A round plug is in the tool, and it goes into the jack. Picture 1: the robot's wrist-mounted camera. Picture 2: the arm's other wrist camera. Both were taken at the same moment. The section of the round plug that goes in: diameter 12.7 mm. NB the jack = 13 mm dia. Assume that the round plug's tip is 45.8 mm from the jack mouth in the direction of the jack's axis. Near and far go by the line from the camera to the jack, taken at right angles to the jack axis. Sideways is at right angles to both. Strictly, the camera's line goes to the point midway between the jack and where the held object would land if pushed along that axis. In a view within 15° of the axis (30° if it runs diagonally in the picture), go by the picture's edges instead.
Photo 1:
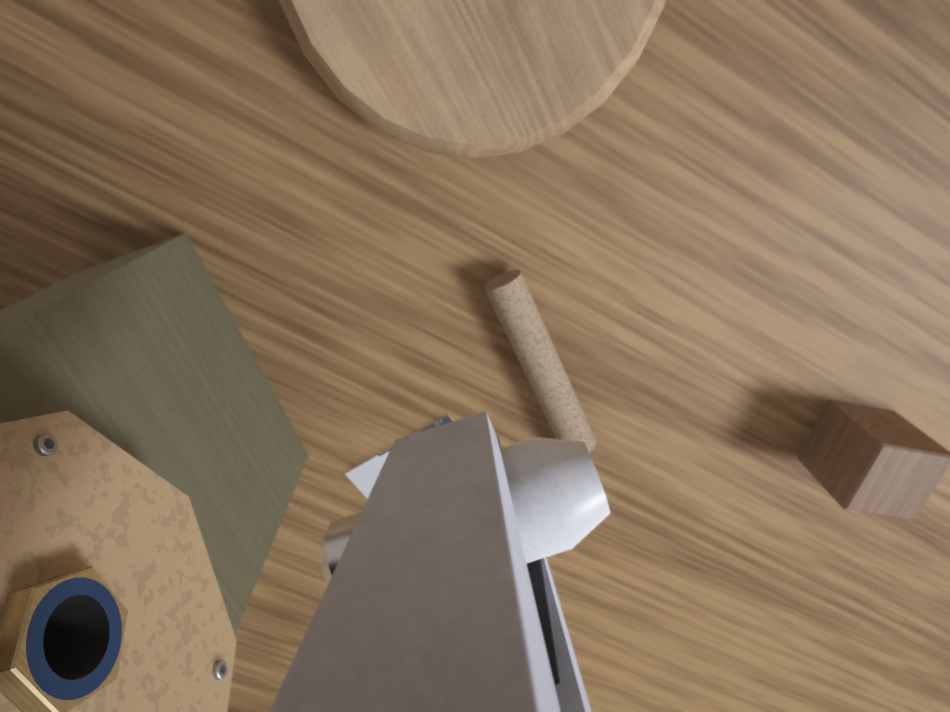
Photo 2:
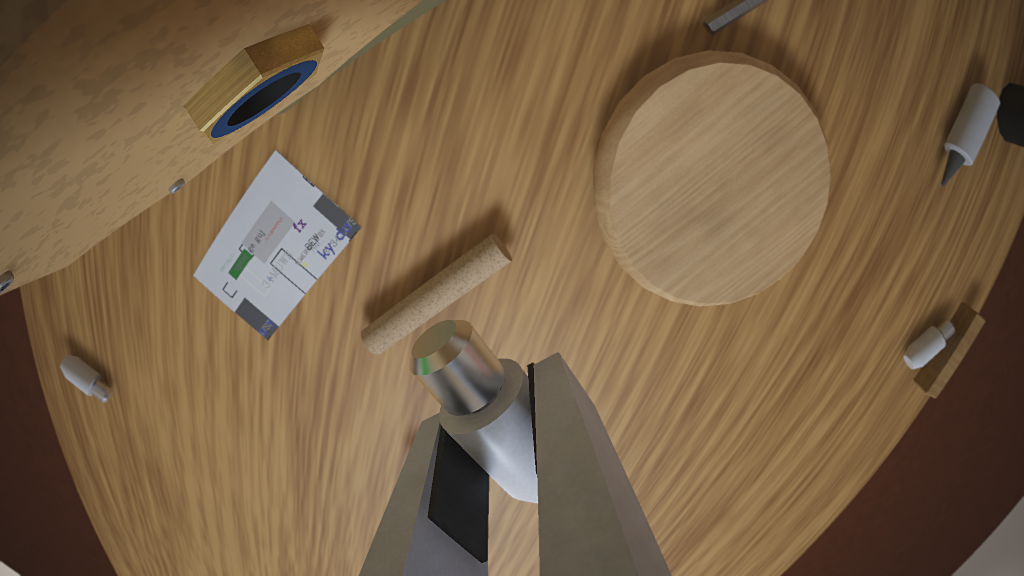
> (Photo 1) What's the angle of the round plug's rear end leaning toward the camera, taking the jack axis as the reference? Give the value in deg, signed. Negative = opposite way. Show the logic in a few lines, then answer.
Tip at (332, 564)
30 mm back along its center line: (513, 504)
If it were straight, that would be at (515, 513)
The difference has a component of 1.1 px away from the camera
At about 0.8 px/mm, that's 1.1 / 0.8 = 1.4 mm
Its rear end leans asin(1.4 / 30) = 3° that way, so its tip points toward the camera
Answer: -3
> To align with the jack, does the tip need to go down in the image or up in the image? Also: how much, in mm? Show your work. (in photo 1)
Tip at (332, 564), jack at (78, 635)
Gap along the axis ≈ 45.8 mm
Pushed straight in, it lands at (78, 635)
Its miss has a component of 0.6 px up in the image
Scale that way ≈ 6.4 px/mm
Offset = 0.6 / 6.4 = 0.1 mm
Answer: Down, 0.1 mm
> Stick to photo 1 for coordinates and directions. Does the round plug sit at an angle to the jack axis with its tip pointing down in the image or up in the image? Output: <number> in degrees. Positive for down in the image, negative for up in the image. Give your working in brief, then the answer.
Tip at (332, 564)
30 mm back along its center line: (513, 504)
If it were straight, that would be at (515, 513)
The difference has a component of 9.5 px up in the image
At about 6.79 px/mm, that's 9.5 / 6.79 = 1.4 mm
Its rear end leans asin(1.4 / 30) = 3° that way, so its tip points down in the image
Answer: 3
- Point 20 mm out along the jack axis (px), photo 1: (185, 605)
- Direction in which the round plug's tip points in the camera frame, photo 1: [-0.94, 0.33, 0.06]
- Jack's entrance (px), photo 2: (263, 99)
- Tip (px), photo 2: (433, 338)
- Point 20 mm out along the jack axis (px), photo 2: (337, 208)
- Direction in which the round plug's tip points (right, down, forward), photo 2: [-0.51, -0.74, -0.44]
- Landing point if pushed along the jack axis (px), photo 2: (264, 98)
